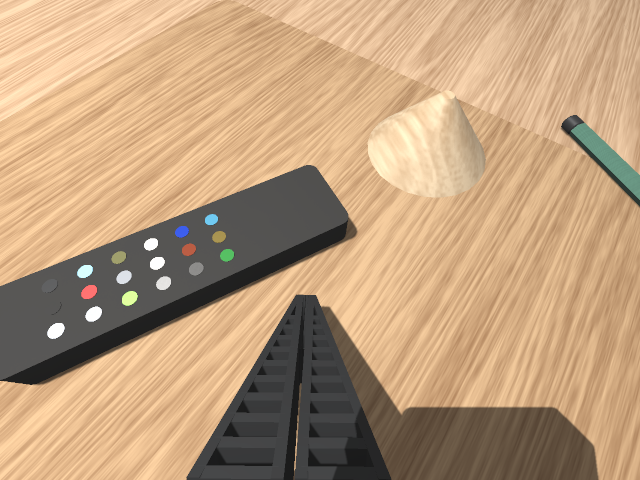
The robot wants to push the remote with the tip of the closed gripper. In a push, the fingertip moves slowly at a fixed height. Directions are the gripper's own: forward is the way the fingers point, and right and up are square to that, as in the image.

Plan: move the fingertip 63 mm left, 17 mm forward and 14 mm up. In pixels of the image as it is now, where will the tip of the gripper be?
(183, 266)

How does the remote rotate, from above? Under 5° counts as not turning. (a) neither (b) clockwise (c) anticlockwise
a

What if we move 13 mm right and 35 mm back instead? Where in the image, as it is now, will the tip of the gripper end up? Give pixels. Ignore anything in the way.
(337, 362)
